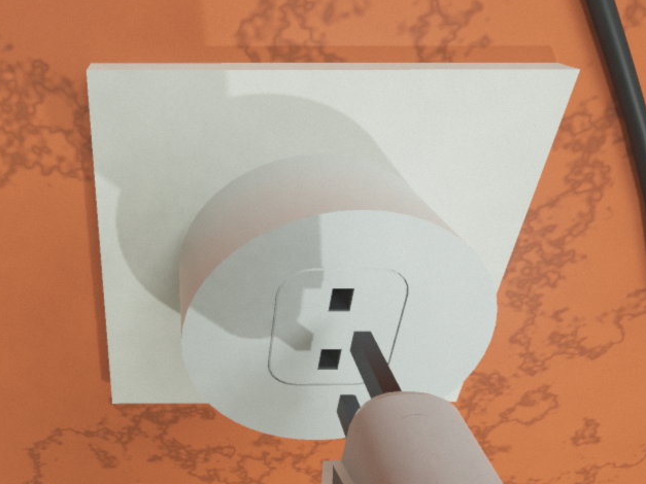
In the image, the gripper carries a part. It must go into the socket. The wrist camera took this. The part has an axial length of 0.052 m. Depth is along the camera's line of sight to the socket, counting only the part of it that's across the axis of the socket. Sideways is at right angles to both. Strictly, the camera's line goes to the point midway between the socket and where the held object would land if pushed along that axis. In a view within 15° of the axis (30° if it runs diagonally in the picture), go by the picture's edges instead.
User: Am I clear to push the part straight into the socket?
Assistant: Yes. It's lined up and straight, so slide it straight in.
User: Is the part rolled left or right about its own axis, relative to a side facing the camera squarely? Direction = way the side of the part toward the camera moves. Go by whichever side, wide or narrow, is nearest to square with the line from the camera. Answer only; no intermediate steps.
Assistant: Right
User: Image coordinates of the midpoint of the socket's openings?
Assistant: [335, 330]
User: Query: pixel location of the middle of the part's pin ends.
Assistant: [351, 371]
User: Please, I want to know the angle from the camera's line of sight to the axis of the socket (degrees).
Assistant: 52°
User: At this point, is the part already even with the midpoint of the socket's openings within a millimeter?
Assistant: No
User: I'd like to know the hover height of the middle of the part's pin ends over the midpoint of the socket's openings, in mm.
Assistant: 11 mm
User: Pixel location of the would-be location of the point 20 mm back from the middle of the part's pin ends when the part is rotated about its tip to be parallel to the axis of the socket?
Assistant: [391, 464]
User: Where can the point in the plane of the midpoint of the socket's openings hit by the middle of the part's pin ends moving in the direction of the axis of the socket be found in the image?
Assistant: [334, 331]
